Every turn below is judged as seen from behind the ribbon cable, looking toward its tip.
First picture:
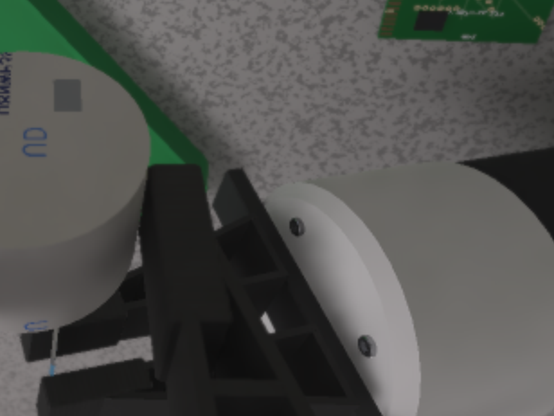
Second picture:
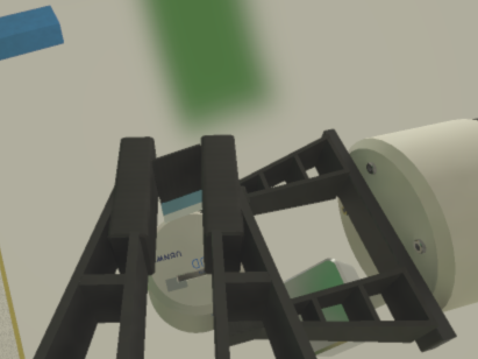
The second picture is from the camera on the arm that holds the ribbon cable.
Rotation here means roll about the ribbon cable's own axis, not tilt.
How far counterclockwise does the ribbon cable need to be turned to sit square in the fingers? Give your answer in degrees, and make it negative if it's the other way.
-20
